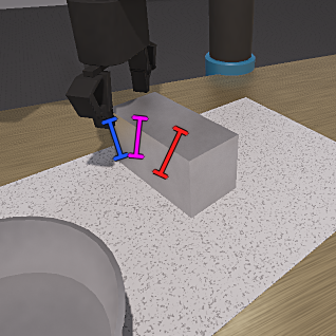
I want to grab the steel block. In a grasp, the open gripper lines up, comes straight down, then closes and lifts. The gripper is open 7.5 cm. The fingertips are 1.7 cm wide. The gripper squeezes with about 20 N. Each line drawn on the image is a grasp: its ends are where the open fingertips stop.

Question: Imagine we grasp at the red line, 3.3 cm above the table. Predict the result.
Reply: A finger hits the steel block on the way in.
